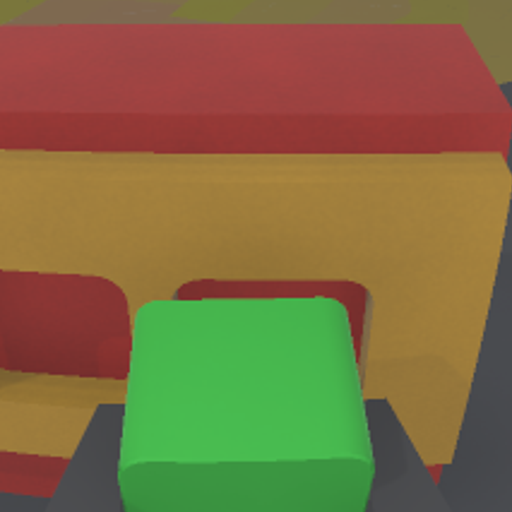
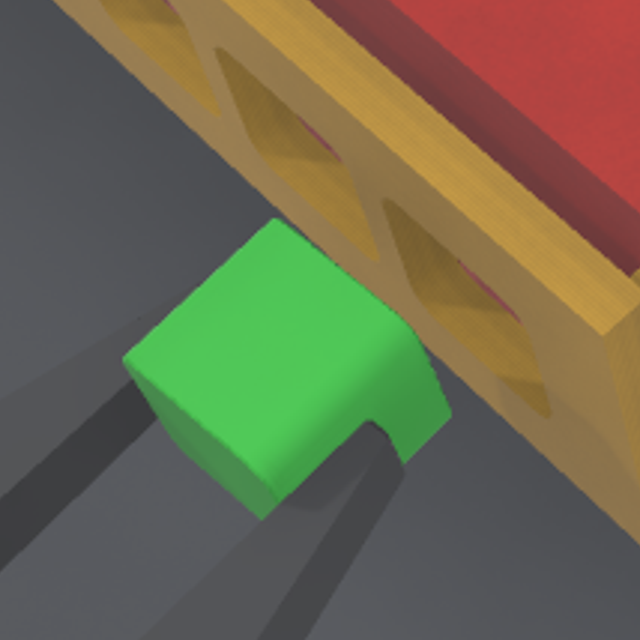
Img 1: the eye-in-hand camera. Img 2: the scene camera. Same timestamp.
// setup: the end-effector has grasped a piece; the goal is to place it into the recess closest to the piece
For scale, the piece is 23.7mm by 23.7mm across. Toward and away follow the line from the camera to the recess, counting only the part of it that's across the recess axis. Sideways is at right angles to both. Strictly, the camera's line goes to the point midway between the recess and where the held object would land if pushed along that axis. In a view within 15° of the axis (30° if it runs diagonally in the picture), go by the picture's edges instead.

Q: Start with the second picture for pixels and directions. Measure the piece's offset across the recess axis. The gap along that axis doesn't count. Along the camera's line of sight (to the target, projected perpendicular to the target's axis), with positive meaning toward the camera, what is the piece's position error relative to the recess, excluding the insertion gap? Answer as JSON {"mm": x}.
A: {"mm": 4.5}

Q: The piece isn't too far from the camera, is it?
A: No, it isn't.

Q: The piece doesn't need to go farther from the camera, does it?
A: Yes, it does.

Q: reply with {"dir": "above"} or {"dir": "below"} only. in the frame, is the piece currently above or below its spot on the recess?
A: {"dir": "above"}

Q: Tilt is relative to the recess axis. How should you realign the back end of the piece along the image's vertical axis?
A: Tilt it up
